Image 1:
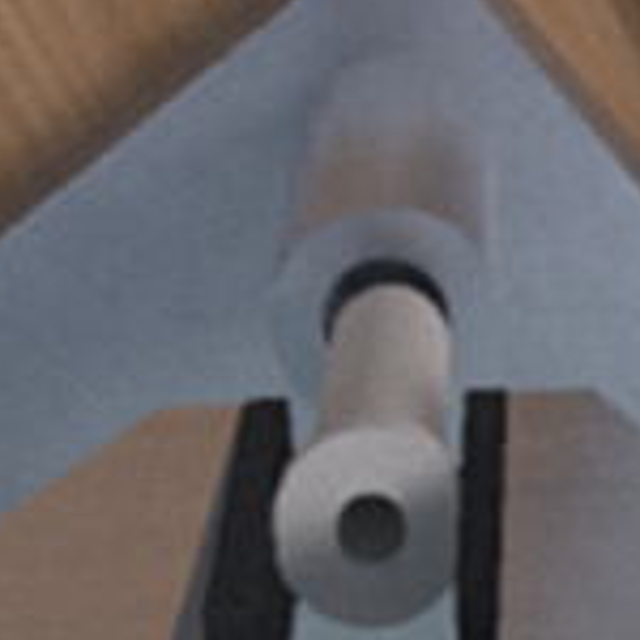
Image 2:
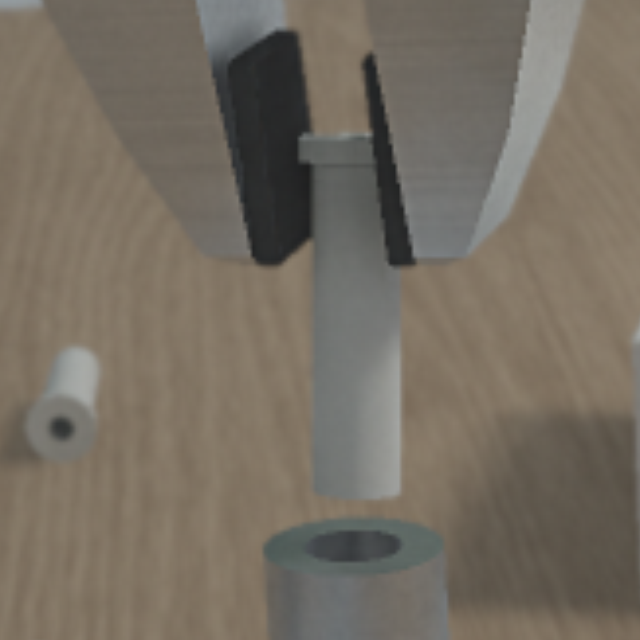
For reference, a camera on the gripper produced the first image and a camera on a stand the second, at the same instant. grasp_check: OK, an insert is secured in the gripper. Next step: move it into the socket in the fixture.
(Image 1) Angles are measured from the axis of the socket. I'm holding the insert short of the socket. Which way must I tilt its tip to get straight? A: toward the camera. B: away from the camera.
A
